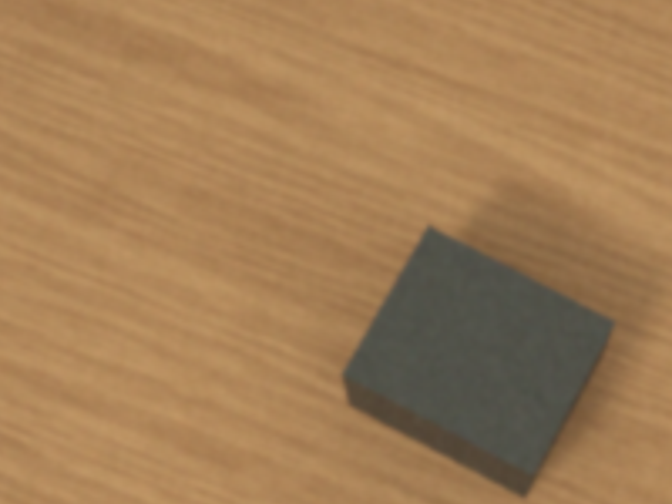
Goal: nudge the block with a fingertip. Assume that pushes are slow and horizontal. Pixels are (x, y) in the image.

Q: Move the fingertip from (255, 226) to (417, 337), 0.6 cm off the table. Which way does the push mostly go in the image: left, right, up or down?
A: right

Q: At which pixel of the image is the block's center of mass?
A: (477, 365)

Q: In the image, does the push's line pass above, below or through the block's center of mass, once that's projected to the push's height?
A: Through it

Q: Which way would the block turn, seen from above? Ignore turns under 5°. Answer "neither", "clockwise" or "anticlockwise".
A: neither
